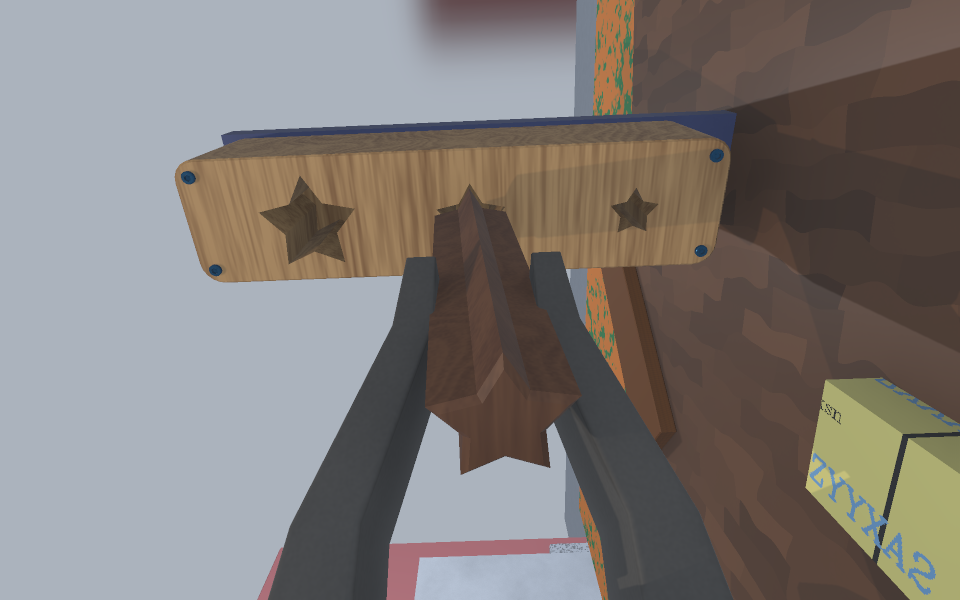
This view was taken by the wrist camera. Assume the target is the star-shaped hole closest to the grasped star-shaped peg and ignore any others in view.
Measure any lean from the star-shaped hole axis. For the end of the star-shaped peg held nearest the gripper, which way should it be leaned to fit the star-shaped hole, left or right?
left

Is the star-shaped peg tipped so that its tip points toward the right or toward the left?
Its tip points toward the left.

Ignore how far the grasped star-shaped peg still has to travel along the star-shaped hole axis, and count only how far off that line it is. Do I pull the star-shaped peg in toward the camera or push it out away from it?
Push it out away from the camera, 1.1 mm.

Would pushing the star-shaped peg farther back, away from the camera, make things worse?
No
